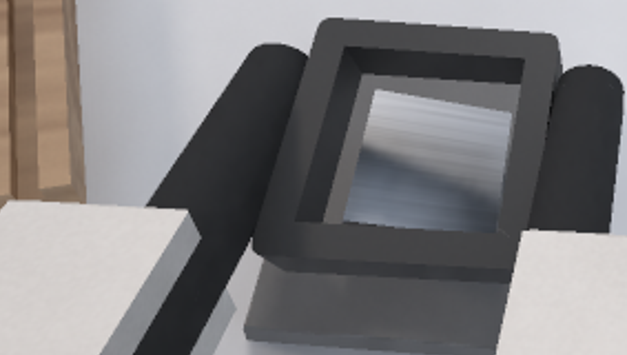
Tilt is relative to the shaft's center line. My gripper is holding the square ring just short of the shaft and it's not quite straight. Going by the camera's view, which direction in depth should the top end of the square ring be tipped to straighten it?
Away from the camera
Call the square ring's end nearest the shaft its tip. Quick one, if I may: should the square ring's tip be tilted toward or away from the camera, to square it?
Toward
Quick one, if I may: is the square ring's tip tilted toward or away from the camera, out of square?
Away
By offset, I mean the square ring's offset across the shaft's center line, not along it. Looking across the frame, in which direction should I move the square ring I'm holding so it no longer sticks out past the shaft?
To the right.
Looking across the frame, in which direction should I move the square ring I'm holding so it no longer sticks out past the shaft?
To the right.
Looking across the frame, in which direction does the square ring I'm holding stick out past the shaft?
To the left.
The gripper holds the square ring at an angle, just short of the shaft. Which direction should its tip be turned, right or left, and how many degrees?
Left, 16.9 degrees
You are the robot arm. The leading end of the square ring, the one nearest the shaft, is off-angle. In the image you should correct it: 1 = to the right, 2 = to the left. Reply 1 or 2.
2
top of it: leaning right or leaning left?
left
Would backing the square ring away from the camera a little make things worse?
No
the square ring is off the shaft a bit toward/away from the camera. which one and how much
toward, 6.8 mm
